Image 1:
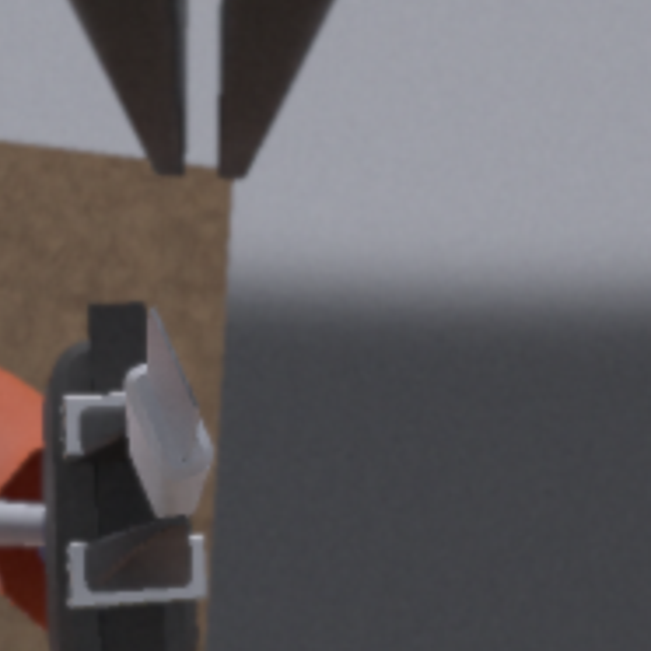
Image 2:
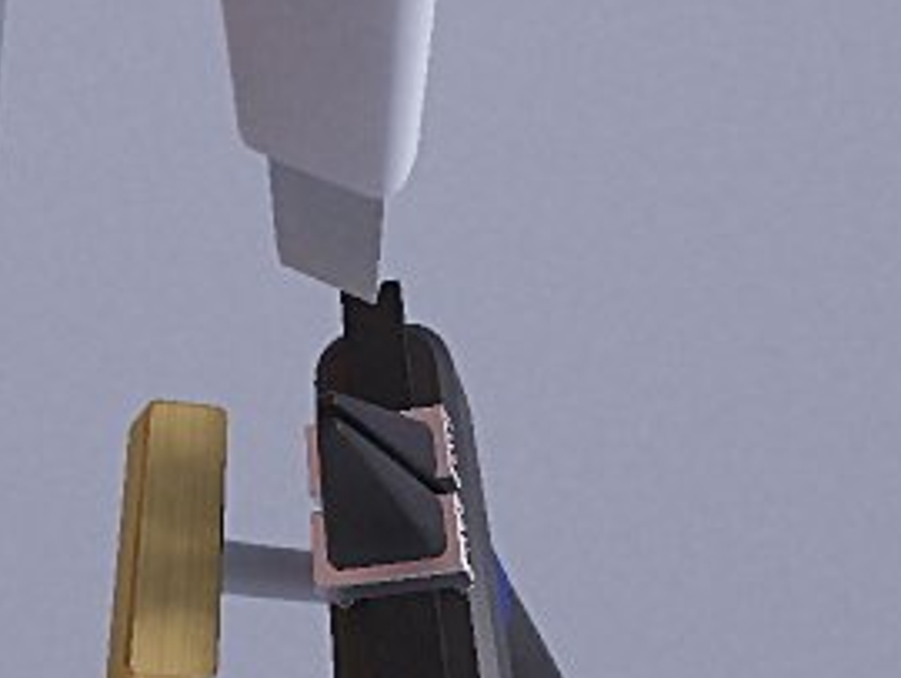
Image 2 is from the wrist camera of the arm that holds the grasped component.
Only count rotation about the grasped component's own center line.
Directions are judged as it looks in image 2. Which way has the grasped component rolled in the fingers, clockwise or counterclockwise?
Clockwise
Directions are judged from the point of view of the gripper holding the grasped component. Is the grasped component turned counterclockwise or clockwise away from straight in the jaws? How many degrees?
Clockwise, 20°
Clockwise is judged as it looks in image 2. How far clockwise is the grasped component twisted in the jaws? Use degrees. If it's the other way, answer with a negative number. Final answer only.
20
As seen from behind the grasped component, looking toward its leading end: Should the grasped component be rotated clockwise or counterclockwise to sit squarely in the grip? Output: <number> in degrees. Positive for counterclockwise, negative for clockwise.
20
